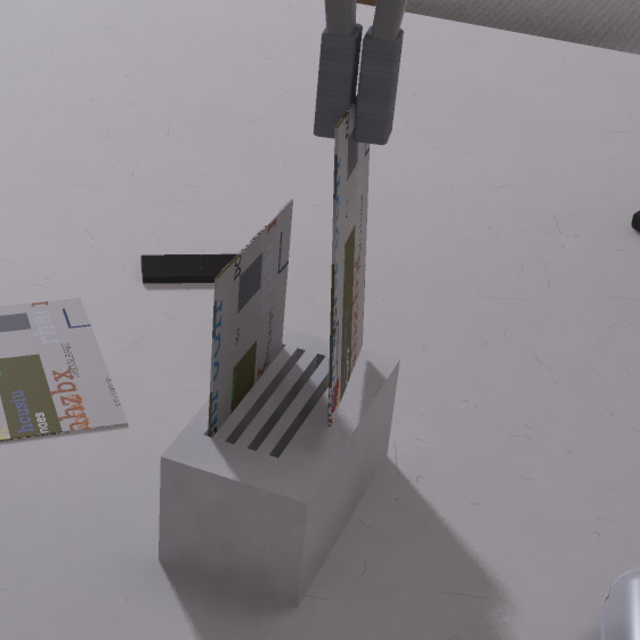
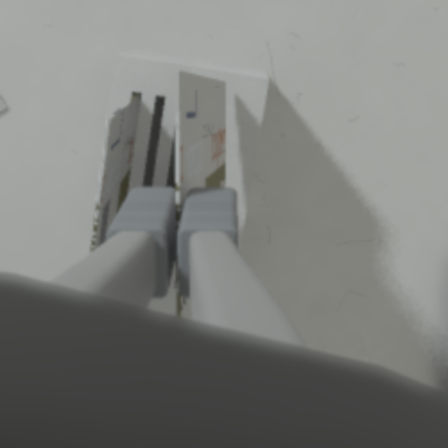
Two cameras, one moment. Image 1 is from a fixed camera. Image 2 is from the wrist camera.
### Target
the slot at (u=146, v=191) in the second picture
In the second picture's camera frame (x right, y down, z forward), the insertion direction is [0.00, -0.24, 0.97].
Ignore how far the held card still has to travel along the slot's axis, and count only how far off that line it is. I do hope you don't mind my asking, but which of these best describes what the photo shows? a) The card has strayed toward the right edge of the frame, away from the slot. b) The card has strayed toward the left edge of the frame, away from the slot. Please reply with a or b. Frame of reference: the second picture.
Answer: a
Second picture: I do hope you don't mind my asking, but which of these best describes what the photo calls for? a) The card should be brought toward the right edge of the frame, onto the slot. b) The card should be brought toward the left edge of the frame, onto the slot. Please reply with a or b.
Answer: b
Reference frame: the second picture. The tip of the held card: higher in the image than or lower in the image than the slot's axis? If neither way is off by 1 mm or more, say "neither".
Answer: higher
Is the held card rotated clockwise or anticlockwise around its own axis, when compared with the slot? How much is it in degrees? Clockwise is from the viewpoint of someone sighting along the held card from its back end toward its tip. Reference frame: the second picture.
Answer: anticlockwise, 9°
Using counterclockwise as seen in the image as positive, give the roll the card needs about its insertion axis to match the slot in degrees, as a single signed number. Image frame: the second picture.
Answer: -9
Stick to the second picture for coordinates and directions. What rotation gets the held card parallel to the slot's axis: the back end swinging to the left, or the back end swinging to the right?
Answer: right
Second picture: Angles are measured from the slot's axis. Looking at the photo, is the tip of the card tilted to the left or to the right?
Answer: To the right.
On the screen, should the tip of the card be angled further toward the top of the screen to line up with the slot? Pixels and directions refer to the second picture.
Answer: Yes
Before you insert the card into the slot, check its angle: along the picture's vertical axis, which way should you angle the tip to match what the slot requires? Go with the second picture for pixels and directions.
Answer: Up
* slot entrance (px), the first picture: (267, 393)
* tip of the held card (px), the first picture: (346, 383)
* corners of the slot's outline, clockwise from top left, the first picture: (297, 348), (305, 350), (234, 444), (224, 441)
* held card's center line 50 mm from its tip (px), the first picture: (351, 225)
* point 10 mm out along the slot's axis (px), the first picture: (269, 365)
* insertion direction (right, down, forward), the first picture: [-0.02, 0.85, 0.53]
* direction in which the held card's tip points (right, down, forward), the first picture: [0.03, 0.91, 0.42]
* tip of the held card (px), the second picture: (224, 178)
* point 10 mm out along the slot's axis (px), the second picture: (142, 198)
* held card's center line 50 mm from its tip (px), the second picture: (202, 200)
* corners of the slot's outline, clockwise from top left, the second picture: (155, 94), (165, 96), (138, 282), (129, 280)
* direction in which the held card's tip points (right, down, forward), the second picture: [0.08, -0.14, 0.99]
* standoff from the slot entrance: 5.3 mm
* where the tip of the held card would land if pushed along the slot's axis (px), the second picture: (224, 174)
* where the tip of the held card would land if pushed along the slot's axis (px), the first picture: (344, 398)
